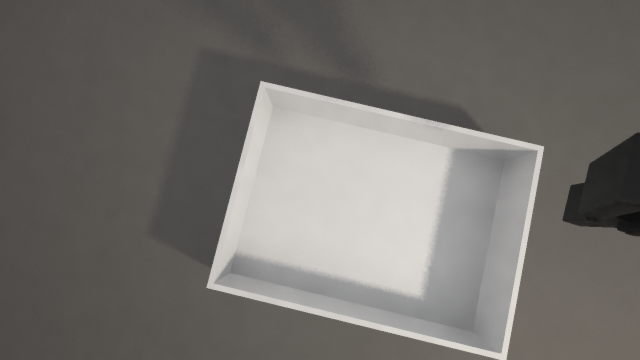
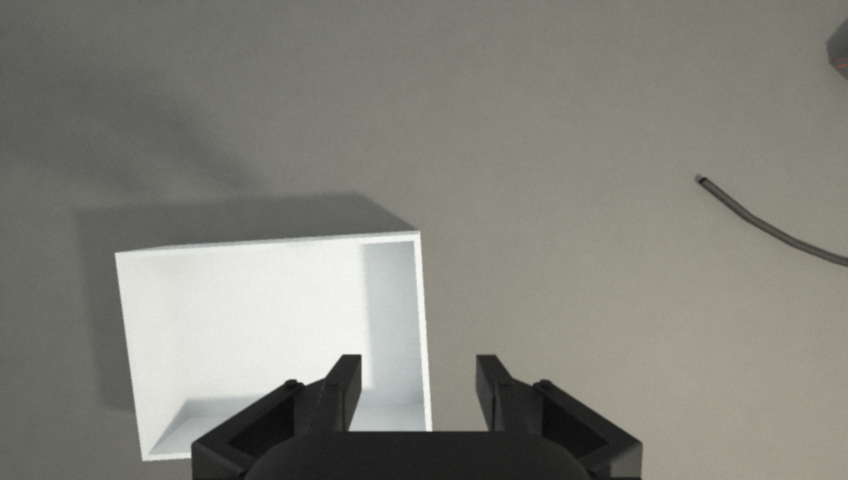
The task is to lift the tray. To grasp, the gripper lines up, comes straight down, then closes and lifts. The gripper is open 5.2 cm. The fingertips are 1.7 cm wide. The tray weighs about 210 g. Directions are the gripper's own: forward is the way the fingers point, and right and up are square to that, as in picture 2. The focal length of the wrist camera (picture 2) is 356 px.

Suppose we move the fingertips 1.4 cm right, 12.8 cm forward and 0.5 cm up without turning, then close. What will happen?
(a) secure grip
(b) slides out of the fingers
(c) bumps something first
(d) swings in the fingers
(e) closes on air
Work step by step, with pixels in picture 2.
Open fingertips: [405, 295] and [468, 295]
Their height above the table: 1.5 cm
Way in: clear.
The fingers overlap it by 3.6 cm from their tips.
Width at the pads: 0.4 cm
Once gripped, the pads press on it head-on.
Weight: about 210 g
Center of mass: [294, 333], 10.8 cm horizontally from the middle of where it's gripped
The pads can hold that.
Answer: a
